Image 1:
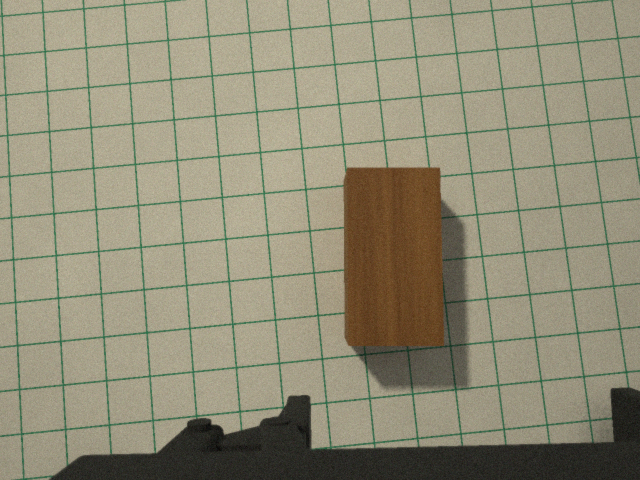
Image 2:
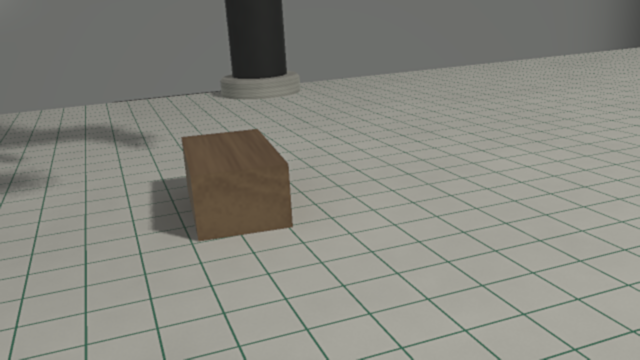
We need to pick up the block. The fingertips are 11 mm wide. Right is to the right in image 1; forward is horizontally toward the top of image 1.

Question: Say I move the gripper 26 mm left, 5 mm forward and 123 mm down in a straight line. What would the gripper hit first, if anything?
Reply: The block
